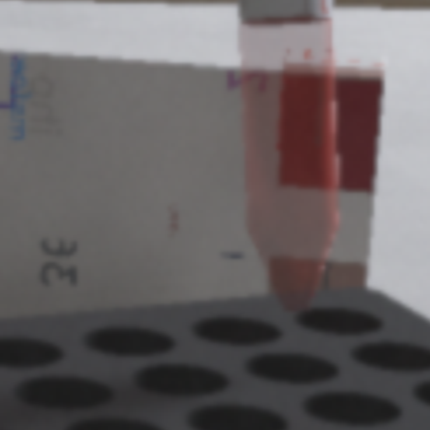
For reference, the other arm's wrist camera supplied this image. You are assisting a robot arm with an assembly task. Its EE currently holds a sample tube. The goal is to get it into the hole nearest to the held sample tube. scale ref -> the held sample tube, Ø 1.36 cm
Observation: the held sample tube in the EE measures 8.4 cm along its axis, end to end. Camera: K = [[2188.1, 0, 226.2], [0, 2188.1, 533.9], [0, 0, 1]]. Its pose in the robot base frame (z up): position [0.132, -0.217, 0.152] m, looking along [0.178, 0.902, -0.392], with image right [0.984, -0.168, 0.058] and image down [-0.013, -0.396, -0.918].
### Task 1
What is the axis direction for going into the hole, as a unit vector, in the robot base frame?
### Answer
[0.00, 0.00, -1.00]
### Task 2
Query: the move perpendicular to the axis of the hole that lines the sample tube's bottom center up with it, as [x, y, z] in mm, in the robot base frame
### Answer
[-0.1, -0.2, 0.0]
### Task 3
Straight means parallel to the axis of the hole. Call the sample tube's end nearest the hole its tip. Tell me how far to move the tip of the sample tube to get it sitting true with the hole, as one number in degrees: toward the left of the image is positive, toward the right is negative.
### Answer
6°
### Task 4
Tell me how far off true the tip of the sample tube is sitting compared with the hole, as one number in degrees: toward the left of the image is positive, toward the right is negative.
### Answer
-6°
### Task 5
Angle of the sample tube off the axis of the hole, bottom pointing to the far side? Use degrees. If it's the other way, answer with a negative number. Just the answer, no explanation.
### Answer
-15
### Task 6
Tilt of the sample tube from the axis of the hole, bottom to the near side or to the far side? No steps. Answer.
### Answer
Near side
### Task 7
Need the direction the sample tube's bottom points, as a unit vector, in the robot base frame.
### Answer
[0.05, -0.27, -0.96]
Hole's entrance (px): (291, 367)
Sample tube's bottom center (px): (295, 309)
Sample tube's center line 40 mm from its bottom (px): (286, 35)
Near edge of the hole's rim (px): (290, 383)
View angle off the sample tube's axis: 88°
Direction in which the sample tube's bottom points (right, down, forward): [0.04, 0.99, 0.14]
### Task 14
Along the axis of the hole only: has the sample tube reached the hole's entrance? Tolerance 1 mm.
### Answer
No
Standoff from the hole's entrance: 9.1 mm
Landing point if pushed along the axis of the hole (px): (291, 367)
